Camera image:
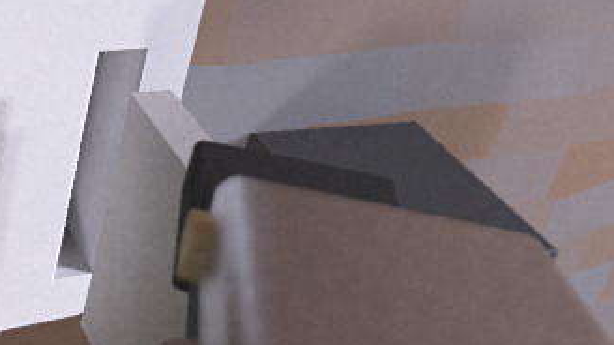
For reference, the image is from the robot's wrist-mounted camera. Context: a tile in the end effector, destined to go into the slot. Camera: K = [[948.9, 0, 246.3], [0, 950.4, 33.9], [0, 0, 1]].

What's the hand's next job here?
It's lined up and straight, so push it straight in.
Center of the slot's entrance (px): (97, 172)
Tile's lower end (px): (122, 212)
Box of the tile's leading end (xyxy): [80, 88, 170, 323]
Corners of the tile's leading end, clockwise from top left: (130, 91), (170, 88), (116, 315), (80, 323)
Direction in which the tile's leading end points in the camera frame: [-0.48, -0.48, 0.73]
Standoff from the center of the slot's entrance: 9.3 mm
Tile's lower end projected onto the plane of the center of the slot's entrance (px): (97, 171)
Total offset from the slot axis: 0.1 mm
